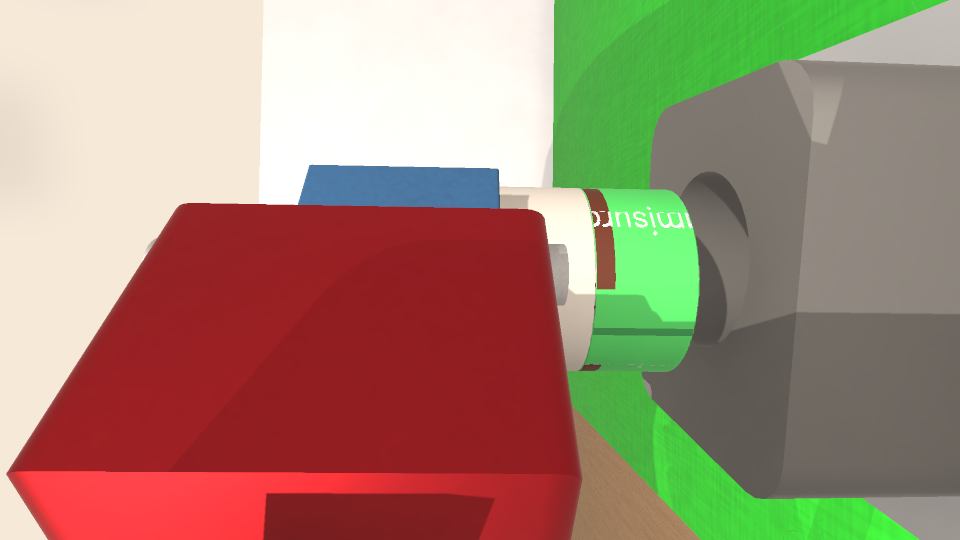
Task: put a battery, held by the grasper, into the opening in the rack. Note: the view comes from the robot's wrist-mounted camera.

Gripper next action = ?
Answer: Tilt the battery's rear end 2° to the near side, pivoting on its tip. Move the battery 3.2 mm toward the top of the picture and 4.0 mm to the far side. Then slide it straight in.

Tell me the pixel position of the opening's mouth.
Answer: [701, 259]

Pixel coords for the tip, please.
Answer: [663, 280]

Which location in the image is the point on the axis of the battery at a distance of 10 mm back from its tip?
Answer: [594, 279]

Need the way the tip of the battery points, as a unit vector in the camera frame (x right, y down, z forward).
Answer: [1.00, 0.02, 0.03]

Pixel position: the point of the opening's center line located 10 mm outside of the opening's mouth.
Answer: [637, 258]

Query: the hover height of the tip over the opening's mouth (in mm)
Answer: 7.6 mm

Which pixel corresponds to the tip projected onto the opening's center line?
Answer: [653, 258]

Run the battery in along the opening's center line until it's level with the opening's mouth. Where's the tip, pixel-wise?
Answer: [714, 280]
